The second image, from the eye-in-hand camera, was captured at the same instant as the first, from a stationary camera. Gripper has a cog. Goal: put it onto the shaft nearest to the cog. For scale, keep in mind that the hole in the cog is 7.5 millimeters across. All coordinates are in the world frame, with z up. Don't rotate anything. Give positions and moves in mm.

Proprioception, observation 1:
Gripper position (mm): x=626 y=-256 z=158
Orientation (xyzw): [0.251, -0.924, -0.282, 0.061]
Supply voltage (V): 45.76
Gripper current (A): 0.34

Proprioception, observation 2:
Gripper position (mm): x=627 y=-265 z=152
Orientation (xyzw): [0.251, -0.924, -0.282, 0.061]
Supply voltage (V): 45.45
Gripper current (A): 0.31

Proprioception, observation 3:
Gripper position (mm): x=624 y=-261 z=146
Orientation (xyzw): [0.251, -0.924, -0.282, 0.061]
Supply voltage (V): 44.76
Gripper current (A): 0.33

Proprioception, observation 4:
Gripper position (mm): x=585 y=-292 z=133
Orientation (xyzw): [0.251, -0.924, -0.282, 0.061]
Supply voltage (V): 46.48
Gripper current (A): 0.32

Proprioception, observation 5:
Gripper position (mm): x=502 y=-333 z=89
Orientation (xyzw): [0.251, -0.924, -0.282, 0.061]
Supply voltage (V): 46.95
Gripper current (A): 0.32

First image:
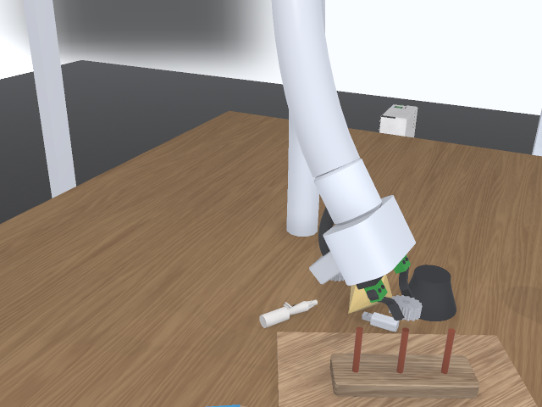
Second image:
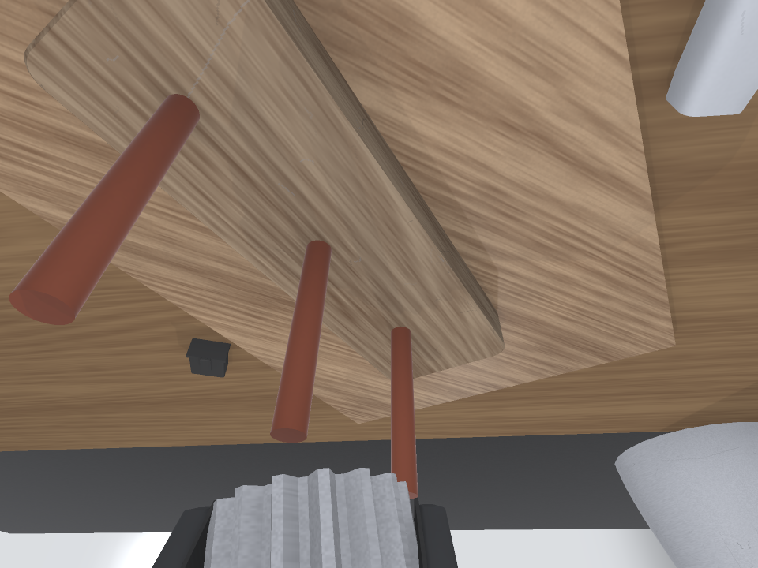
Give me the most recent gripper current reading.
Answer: 0.32 A

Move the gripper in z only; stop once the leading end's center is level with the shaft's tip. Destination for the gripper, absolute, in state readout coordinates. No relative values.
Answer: x=502 y=-333 z=76
